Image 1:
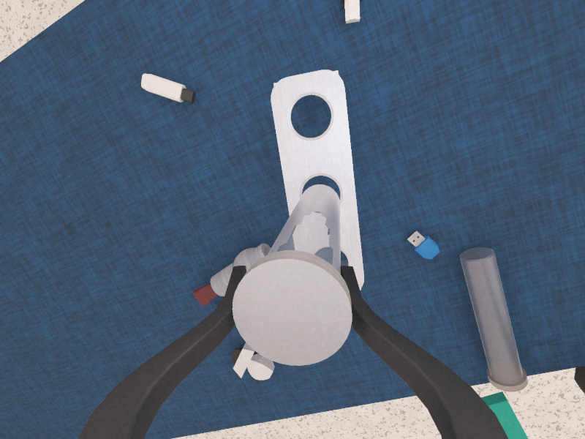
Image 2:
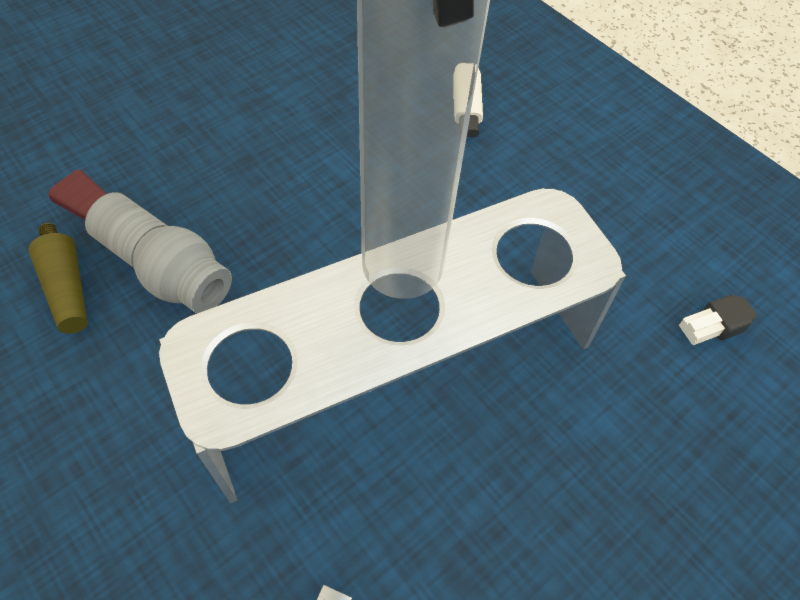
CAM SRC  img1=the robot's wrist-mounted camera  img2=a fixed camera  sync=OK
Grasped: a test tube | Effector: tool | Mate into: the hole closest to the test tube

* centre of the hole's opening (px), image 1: [320, 195]
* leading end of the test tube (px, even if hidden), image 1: [319, 203]
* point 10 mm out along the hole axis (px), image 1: [319, 197]
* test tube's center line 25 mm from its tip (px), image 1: [317, 212]
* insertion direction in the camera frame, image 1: [0.18, -0.28, 0.94]
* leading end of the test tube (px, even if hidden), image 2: [403, 264]
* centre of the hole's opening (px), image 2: [399, 305]
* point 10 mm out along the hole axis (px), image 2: [400, 291]
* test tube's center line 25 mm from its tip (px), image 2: [406, 221]
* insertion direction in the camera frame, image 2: [-0.02, 0.53, 0.85]
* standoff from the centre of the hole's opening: 30.3 mm
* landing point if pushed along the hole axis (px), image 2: [401, 310]
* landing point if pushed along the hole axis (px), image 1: [323, 195]

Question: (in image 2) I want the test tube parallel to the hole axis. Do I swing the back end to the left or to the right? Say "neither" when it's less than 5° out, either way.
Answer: neither

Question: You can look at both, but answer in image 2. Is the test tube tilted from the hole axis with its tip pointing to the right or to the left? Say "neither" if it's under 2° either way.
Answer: neither

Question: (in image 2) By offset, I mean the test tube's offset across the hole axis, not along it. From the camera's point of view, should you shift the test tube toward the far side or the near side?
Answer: The far side

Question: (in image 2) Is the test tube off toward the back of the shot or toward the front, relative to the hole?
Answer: Toward the front

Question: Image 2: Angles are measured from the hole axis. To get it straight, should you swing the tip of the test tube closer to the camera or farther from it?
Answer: closer

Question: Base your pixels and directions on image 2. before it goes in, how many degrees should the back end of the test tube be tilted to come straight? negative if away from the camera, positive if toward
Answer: -2°

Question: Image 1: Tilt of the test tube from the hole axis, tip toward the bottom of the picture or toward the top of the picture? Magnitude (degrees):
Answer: 1° down
